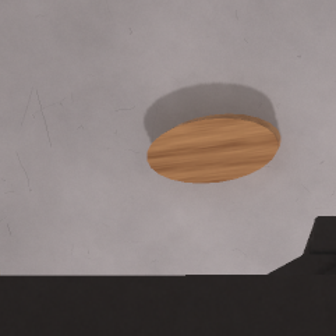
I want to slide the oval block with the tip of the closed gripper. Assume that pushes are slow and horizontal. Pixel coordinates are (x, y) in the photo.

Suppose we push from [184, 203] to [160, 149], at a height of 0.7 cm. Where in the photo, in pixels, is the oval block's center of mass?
[215, 148]

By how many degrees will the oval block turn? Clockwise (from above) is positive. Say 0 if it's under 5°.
37
